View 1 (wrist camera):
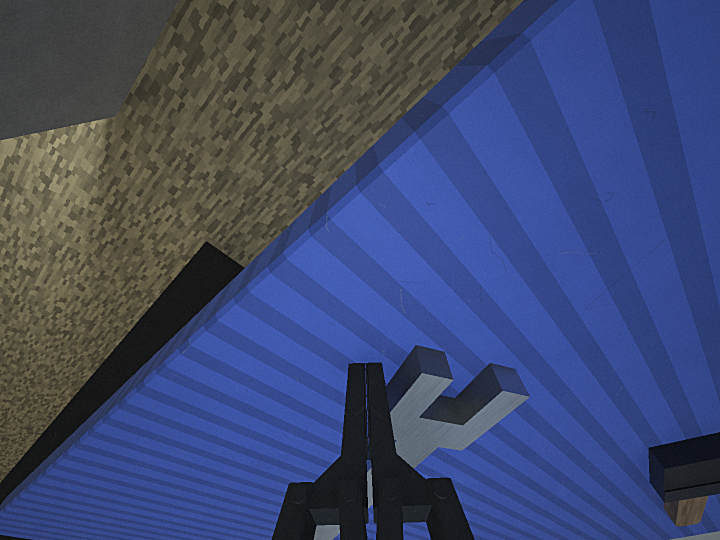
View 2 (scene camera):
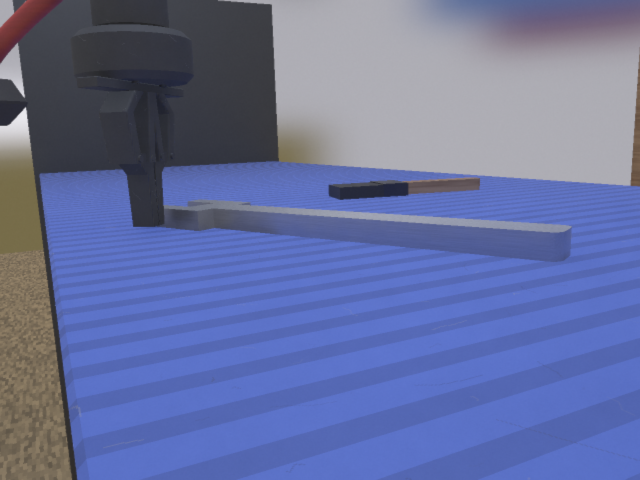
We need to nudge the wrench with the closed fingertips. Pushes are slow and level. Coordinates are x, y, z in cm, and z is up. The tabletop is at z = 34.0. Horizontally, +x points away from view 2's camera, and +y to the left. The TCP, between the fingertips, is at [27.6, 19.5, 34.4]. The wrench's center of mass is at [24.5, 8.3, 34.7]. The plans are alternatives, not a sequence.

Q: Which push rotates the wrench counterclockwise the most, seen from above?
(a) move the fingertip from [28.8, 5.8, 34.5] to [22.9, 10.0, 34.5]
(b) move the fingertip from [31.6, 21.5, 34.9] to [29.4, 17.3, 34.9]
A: (a)

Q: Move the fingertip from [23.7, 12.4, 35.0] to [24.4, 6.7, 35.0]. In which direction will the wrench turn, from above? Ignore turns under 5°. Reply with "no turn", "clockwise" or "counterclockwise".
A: no turn

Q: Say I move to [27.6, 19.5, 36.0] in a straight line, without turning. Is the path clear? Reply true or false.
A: true
